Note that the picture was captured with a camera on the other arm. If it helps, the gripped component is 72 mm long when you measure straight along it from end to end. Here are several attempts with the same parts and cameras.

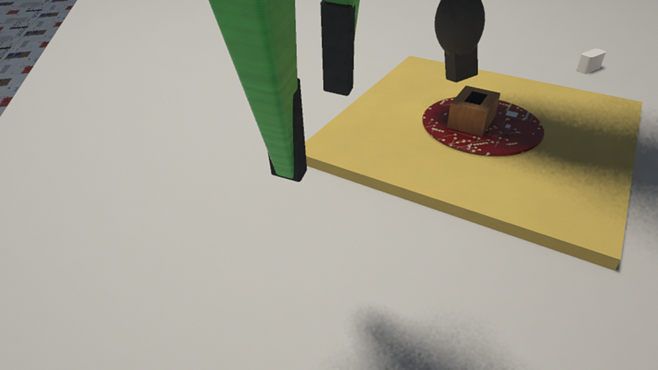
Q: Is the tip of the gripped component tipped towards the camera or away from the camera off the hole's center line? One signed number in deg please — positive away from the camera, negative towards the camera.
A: -3

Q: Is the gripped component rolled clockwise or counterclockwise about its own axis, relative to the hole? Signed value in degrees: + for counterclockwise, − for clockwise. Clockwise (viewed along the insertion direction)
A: -33

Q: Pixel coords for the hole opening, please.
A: [476, 97]

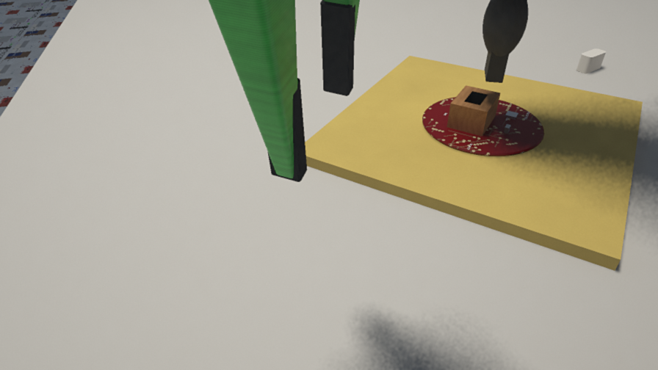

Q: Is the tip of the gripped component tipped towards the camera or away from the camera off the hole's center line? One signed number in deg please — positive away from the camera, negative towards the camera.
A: 1

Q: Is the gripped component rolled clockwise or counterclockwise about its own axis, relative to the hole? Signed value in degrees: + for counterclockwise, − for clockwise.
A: 19

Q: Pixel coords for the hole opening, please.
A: [476, 97]

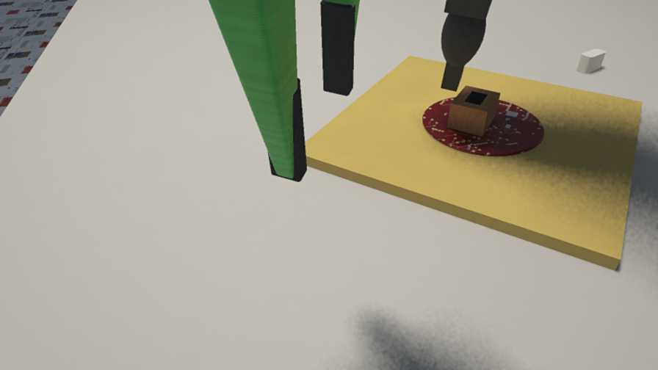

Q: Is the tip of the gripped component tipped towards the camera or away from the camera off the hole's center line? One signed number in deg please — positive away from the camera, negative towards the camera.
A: 7

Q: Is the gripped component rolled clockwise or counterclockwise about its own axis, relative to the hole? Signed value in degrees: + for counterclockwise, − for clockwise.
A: 10

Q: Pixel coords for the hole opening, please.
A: [476, 97]

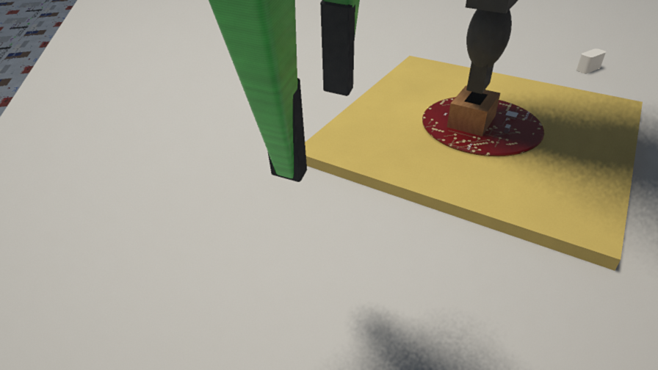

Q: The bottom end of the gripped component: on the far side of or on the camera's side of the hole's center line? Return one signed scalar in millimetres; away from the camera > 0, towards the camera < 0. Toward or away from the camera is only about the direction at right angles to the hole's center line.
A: 0.0

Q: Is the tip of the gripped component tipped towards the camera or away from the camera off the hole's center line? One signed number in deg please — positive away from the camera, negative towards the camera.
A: 0

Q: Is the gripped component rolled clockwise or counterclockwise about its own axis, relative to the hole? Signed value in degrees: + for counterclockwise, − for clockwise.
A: 0

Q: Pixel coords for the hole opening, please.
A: [476, 97]

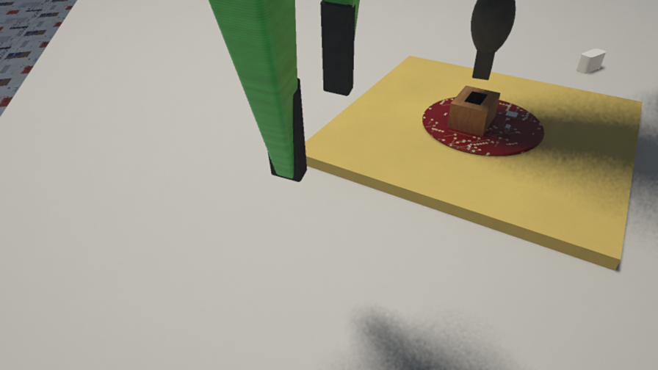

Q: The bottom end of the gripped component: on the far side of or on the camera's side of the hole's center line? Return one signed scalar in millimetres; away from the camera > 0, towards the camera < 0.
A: 1.9

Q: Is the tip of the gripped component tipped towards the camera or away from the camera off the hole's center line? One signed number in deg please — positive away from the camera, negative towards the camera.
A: 0

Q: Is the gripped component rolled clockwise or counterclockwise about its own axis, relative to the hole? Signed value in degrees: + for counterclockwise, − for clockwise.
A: 10

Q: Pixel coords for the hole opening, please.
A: [476, 97]

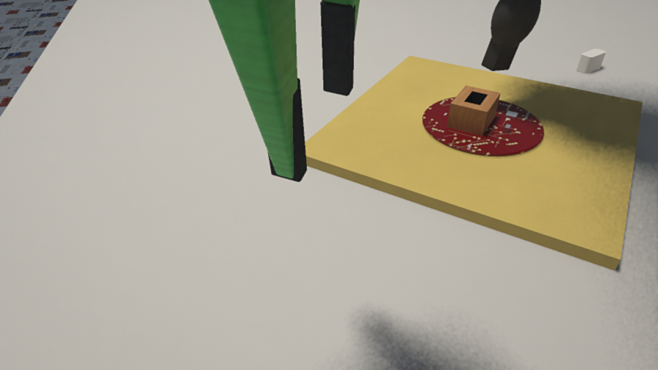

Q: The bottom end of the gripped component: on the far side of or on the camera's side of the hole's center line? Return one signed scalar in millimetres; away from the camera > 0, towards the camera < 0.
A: 25.8

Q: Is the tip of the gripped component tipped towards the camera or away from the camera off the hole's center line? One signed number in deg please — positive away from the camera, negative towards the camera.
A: -5

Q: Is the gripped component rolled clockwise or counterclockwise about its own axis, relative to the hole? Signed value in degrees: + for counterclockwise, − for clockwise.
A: -27

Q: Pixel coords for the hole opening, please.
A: [476, 97]

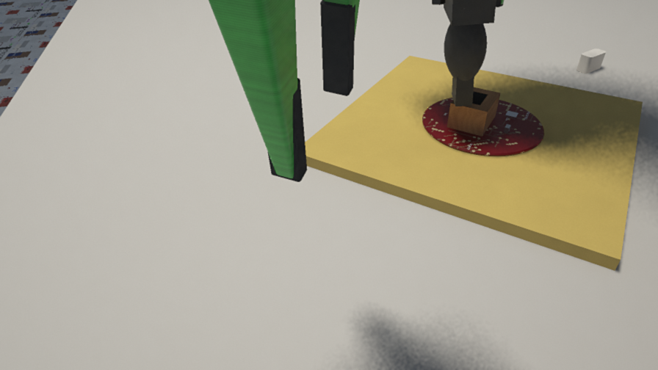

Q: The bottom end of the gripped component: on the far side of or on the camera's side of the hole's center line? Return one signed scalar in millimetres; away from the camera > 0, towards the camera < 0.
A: -10.3

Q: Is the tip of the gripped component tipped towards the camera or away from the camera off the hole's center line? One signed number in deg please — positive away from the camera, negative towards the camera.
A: -1

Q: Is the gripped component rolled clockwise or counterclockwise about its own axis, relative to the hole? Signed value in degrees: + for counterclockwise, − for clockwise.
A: 26

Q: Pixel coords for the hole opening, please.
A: [476, 97]

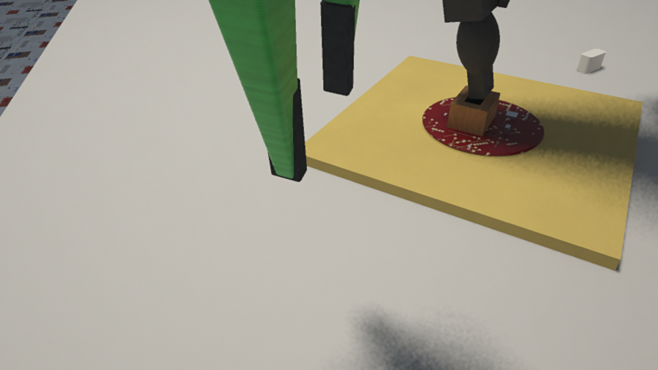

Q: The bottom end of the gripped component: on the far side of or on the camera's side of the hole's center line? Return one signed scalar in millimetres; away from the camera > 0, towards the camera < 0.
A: 1.9

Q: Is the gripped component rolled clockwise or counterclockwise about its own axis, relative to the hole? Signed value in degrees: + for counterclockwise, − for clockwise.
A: -4

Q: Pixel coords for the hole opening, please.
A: [476, 97]
